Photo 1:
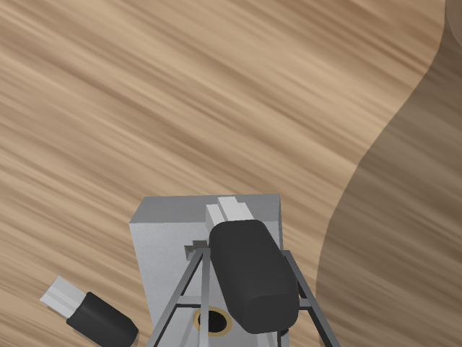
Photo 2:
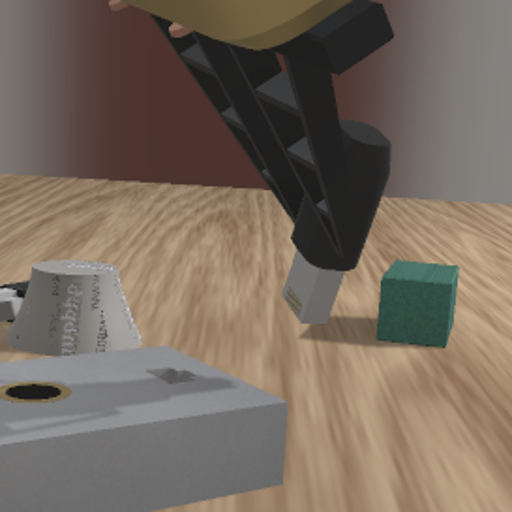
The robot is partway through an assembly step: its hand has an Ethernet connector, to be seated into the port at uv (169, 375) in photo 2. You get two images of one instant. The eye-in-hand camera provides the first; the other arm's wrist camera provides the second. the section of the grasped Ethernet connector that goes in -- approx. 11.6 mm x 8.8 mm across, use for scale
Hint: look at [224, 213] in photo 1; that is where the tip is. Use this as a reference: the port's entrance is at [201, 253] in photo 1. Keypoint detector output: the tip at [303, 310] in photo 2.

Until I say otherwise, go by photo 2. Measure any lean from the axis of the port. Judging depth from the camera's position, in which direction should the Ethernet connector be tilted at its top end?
Away from the camera's position
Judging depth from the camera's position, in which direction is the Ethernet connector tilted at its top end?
Toward the camera's position
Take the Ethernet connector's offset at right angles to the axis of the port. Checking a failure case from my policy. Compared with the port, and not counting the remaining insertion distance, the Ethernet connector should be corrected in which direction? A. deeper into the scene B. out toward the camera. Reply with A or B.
B
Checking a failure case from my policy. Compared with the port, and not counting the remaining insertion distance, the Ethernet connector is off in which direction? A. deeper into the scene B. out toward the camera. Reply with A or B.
A
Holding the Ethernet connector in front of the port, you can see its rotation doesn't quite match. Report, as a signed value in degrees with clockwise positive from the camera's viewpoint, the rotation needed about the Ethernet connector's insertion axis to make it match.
-9 degrees
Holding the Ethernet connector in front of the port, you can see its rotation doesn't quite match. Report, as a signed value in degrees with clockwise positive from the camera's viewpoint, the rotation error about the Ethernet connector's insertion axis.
+9 degrees
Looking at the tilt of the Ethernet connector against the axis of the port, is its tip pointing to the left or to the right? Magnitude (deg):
12° left
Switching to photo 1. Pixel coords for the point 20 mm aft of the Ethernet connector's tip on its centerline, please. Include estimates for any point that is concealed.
[242, 250]
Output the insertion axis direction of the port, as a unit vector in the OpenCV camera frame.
[0.14, -0.44, 0.88]
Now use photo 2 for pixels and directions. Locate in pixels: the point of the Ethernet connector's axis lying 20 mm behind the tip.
[329, 233]
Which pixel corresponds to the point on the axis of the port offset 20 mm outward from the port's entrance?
[173, 289]
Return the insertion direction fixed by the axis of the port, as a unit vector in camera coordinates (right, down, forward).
[-0.06, 0.97, 0.25]
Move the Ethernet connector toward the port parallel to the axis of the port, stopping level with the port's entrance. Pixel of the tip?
[299, 378]
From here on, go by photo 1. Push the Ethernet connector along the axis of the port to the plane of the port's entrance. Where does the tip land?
[231, 187]
